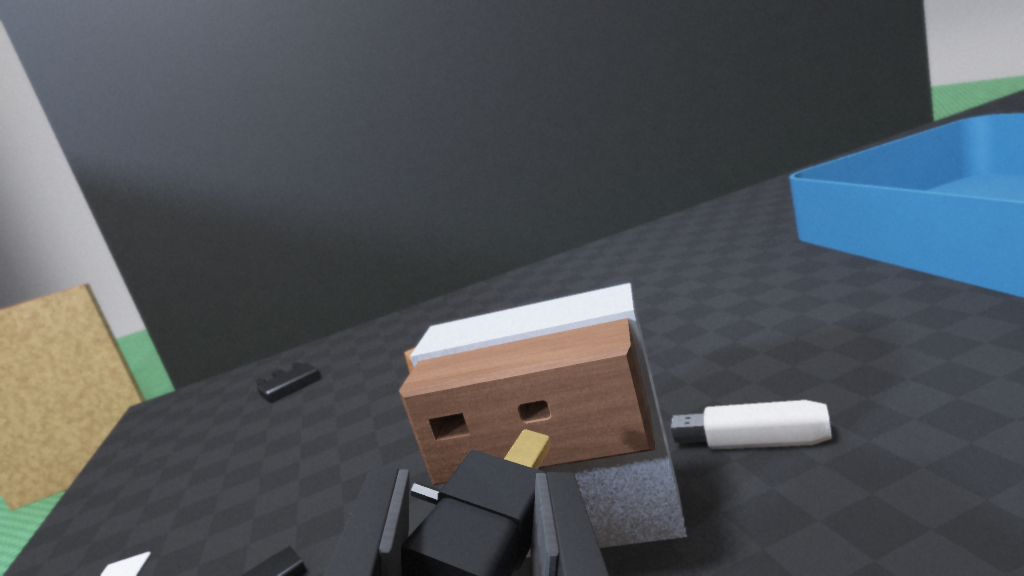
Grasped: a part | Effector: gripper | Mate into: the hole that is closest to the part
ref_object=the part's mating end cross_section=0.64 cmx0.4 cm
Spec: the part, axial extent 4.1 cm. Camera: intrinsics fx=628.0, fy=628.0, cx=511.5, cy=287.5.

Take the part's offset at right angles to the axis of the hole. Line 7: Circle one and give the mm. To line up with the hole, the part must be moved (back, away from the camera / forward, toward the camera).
Back, away from the camera, 4.7 mm
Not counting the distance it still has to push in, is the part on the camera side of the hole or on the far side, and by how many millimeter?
On the camera side, 4.7 mm.
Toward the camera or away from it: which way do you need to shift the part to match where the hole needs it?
Away
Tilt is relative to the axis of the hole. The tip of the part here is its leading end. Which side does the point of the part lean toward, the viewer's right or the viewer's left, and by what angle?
The viewer's right, 15°
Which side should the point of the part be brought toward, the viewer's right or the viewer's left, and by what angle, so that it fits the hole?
The viewer's left, 15°
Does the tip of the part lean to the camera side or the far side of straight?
It leans to the camera side, by 8°.
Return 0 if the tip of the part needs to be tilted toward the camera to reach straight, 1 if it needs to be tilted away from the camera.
1
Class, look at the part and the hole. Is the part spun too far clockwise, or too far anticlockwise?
clockwise
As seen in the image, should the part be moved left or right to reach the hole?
Left
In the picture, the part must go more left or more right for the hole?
More left
